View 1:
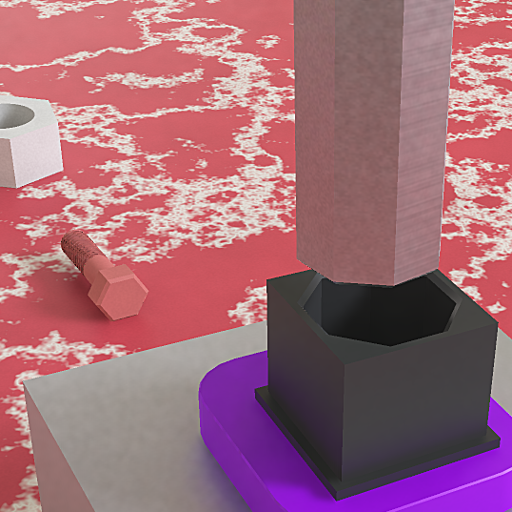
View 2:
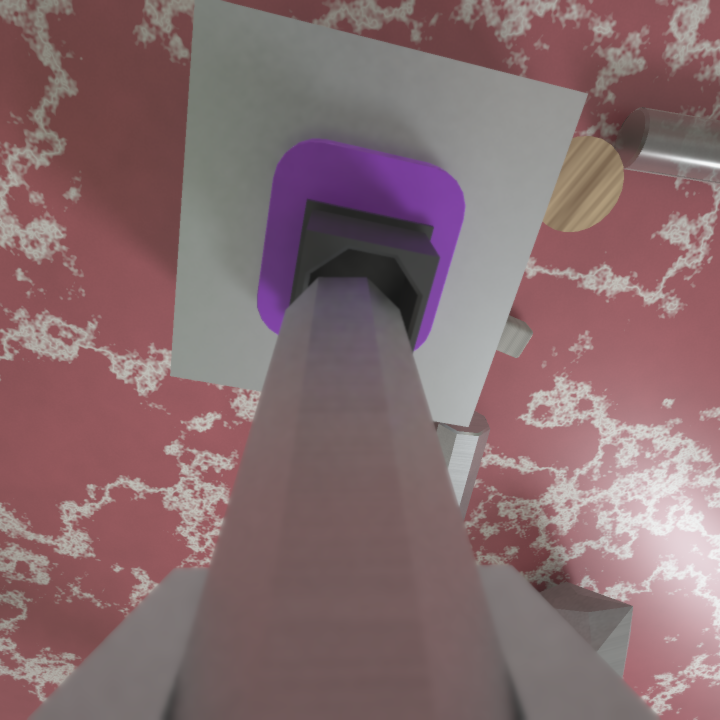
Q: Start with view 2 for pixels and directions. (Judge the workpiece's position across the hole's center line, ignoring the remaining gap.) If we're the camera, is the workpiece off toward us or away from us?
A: away from us
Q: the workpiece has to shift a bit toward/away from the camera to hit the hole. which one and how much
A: toward, 1.0 mm
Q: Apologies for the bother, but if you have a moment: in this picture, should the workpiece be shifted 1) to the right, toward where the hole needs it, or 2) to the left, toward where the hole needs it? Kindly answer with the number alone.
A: 1
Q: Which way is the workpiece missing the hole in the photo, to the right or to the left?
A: It's missing it to the left.
